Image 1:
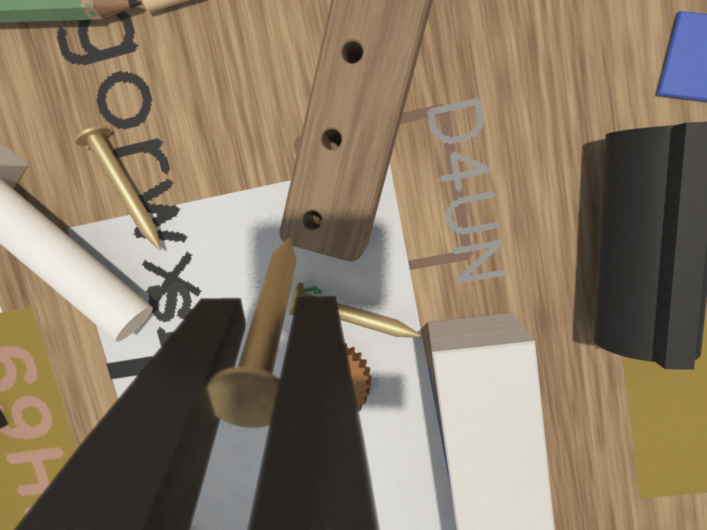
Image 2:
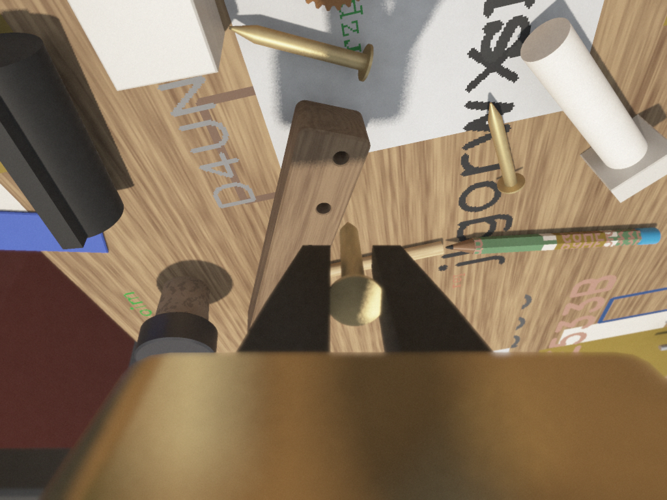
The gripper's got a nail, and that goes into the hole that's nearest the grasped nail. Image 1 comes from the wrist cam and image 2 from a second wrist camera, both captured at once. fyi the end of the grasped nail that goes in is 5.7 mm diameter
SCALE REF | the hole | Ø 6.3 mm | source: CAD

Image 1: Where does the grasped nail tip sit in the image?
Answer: [288, 239]
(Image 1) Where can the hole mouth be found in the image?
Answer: [312, 220]
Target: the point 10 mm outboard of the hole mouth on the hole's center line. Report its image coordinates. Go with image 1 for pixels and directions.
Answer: [304, 223]
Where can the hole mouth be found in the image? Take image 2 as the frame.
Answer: [341, 158]
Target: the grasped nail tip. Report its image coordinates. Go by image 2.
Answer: [347, 223]
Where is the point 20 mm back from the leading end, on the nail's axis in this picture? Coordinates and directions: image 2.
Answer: [350, 248]
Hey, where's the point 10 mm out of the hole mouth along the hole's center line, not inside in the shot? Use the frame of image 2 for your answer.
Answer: [344, 174]
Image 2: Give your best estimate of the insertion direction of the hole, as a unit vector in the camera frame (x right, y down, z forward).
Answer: [-0.11, -0.73, 0.68]
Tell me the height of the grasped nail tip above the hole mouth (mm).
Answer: 37
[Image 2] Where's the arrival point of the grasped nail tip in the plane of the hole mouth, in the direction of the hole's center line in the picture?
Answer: [335, 155]
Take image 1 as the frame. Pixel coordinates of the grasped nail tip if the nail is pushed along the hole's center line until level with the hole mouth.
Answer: [319, 225]
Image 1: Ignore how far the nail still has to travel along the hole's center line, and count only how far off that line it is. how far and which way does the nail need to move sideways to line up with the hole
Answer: 2 mm left
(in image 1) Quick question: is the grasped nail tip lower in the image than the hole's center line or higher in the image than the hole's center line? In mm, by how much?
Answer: 2 mm lower
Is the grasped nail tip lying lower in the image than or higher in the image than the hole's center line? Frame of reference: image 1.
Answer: lower
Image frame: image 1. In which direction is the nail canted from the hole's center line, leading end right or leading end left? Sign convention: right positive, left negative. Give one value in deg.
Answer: -6
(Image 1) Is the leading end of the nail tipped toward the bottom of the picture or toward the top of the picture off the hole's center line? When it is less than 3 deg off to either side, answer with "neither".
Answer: up
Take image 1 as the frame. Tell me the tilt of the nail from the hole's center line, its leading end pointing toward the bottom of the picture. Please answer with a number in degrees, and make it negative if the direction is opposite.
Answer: -23
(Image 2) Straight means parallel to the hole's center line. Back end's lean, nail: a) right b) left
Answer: b
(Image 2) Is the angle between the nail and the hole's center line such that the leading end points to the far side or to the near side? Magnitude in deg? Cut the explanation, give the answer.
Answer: 24 deg to the far side
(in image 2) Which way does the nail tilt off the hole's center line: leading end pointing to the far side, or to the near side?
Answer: far side
